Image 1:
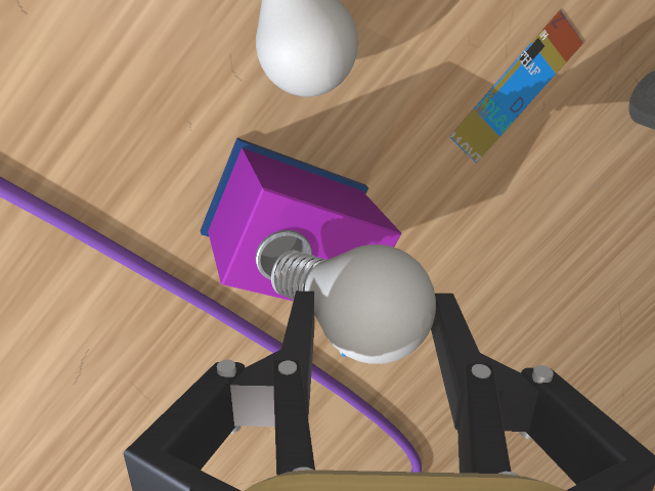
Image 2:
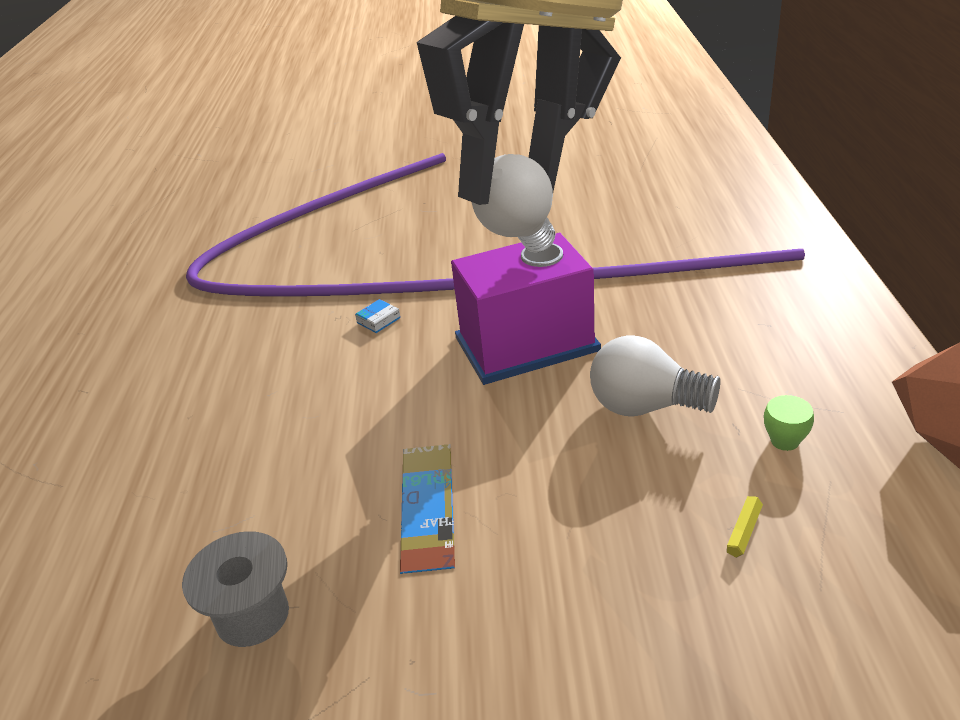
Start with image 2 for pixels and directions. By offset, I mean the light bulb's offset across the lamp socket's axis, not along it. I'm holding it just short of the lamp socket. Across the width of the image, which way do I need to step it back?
To the right.

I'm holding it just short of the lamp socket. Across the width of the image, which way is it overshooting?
To the left.

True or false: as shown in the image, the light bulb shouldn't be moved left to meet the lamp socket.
True

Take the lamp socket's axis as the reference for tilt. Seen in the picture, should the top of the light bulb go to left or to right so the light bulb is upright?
right

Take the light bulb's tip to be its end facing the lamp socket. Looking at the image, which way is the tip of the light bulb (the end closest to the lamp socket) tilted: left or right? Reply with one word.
right

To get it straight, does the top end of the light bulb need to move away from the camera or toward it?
Away

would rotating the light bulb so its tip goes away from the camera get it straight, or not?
no

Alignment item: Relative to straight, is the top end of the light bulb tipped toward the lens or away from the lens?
The top end is tipped 29° toward the lens.

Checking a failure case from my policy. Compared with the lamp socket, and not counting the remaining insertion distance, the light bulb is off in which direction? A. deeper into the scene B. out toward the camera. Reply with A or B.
A
